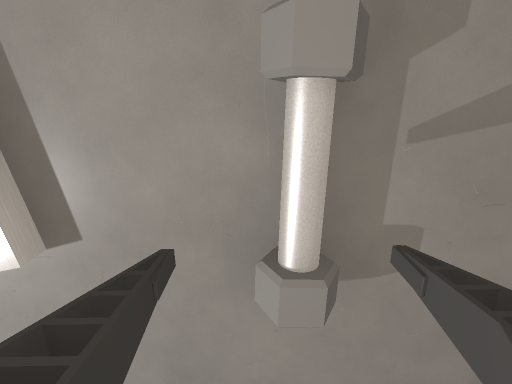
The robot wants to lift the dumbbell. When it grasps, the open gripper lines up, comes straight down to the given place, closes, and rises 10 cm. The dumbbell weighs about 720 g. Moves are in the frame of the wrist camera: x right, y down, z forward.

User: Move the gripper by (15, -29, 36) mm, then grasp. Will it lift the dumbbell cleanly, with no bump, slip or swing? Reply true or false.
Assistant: false

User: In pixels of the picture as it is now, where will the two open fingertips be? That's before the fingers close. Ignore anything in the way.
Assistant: (226, 182) and (387, 179)

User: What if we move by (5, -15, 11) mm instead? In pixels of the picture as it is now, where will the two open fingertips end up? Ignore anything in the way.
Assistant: (195, 214) and (392, 211)

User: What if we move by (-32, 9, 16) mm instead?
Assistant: (110, 270) and (299, 267)

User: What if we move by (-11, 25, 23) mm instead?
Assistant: (165, 300) and (343, 297)

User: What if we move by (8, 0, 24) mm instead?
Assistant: (207, 245) and (383, 242)

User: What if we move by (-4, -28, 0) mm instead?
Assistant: (163, 181) and (379, 178)

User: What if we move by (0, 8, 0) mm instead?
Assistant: (175, 279) and (390, 276)

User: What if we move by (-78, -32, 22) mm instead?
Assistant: (14, 174) and (193, 171)
